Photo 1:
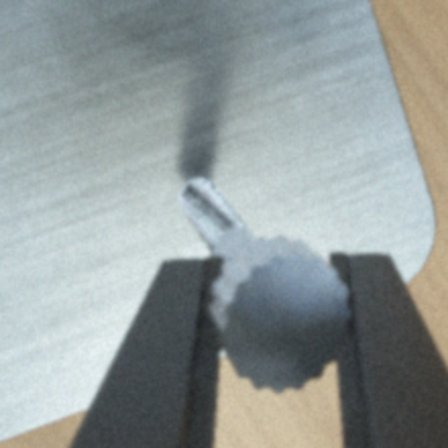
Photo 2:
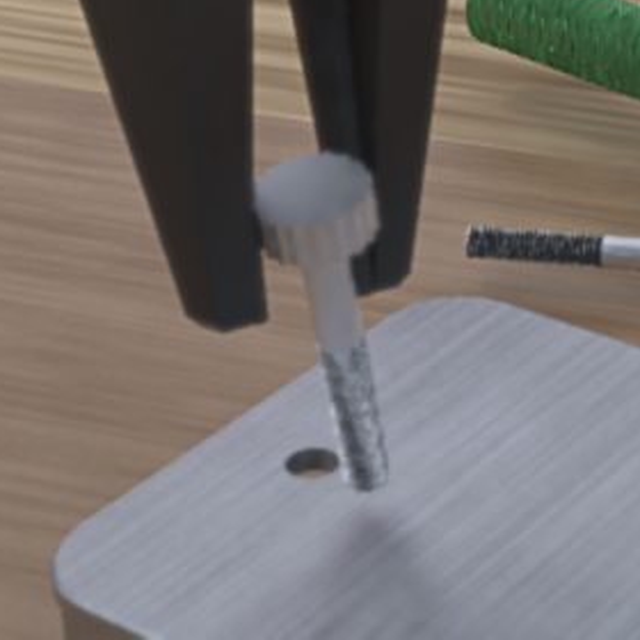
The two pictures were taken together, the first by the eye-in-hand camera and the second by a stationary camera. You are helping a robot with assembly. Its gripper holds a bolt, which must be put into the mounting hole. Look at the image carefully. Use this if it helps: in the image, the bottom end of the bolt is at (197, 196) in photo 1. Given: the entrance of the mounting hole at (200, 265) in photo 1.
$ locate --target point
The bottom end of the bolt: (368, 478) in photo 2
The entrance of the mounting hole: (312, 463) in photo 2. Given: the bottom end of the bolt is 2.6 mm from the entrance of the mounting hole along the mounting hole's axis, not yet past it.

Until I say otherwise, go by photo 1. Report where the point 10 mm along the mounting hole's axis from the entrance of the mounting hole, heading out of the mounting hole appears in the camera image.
(202, 315)

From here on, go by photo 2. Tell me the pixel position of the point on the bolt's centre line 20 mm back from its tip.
(332, 298)

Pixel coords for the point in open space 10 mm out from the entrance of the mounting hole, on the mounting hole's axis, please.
(305, 364)

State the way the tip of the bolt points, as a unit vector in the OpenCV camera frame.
[0.13, 0.81, 0.57]

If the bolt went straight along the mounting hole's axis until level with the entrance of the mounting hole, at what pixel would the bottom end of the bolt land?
(369, 504)

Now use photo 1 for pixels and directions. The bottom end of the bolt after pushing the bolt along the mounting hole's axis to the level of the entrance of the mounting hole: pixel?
(196, 186)

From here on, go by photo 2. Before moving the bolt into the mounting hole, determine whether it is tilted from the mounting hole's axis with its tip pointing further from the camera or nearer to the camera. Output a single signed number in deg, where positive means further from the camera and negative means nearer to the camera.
10

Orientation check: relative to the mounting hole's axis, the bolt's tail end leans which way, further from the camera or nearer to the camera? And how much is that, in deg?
10° nearer

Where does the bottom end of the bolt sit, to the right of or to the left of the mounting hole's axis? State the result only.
right

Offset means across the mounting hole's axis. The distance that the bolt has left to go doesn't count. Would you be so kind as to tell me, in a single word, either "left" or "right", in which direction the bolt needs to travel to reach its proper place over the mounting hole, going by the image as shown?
left

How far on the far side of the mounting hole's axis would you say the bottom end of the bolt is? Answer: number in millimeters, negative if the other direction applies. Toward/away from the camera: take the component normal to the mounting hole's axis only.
-7

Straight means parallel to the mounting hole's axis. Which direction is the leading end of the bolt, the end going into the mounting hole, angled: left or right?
right

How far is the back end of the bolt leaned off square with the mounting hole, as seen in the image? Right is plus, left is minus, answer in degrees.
-6°
